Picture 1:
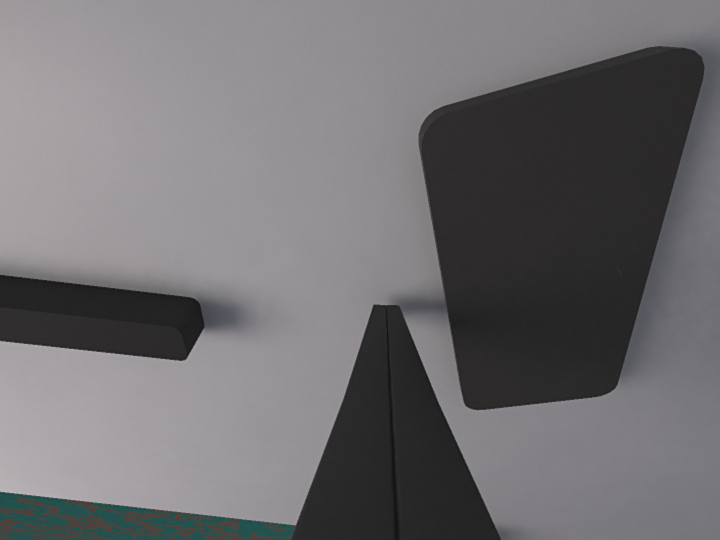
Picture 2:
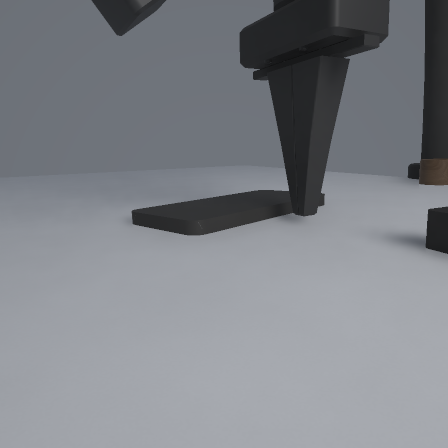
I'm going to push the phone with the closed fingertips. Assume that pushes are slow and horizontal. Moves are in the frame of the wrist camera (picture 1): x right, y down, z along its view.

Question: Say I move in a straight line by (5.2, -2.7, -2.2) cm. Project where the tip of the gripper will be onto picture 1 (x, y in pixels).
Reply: (525, 249)

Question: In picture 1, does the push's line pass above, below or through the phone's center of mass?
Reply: Above it

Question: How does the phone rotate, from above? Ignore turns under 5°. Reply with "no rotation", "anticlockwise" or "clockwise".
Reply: clockwise

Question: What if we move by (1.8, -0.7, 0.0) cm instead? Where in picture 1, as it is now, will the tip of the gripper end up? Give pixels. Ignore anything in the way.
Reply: (426, 297)

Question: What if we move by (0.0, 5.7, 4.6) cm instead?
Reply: (379, 399)
